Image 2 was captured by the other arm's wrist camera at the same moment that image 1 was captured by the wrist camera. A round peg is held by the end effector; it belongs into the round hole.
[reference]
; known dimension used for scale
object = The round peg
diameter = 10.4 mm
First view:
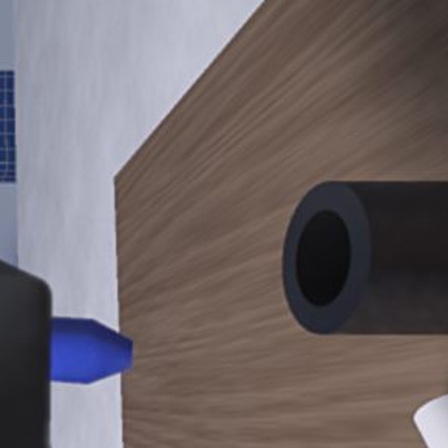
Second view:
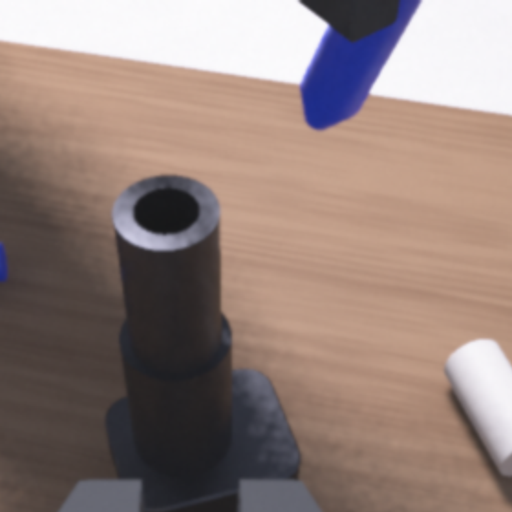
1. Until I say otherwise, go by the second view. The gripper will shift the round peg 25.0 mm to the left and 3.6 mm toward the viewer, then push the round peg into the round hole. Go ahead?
Not yet. Tilt the round peg's rear end 16° to the left and 11° away from the viewer, pivoting on its tip. Then make that move, and push it straight in.

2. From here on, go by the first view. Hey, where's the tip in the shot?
(132, 354)

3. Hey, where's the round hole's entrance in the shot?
(321, 258)

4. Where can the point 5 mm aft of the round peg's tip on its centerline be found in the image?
(98, 352)

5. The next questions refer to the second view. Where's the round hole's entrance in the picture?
(166, 211)

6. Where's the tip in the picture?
(317, 119)

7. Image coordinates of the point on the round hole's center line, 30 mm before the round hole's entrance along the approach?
(155, 59)

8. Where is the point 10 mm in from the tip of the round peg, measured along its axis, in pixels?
(340, 75)

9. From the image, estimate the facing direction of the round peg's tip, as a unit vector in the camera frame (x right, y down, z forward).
[-0.25, 0.38, 0.89]

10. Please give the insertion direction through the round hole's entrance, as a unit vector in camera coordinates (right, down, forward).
[0.03, 0.56, 0.83]

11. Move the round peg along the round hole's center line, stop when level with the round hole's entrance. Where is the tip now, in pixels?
(310, 196)

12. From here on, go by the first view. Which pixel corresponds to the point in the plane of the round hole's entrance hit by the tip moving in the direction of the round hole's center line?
(237, 354)

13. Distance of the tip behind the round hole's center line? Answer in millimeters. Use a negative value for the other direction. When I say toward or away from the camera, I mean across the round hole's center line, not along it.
+21.6

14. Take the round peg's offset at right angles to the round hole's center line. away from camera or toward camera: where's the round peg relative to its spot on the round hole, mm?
away from camera, 21.6 mm
